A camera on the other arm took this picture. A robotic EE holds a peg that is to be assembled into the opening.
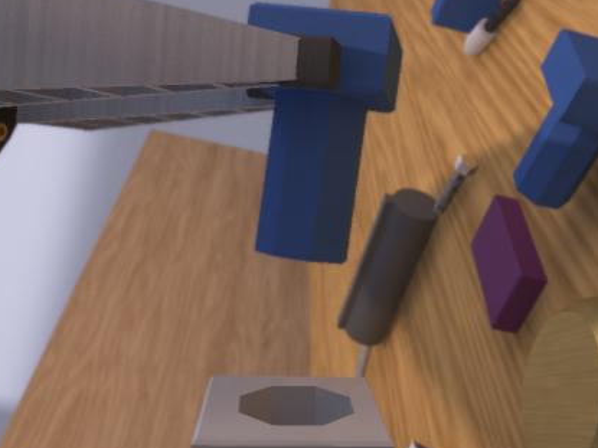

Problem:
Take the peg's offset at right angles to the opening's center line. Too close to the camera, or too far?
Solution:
Too far.
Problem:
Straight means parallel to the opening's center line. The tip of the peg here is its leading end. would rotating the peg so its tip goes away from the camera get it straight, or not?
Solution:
yes
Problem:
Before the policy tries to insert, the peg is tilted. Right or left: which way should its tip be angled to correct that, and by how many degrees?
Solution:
Right, 6 degrees
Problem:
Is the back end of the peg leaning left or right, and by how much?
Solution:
Right, 6°
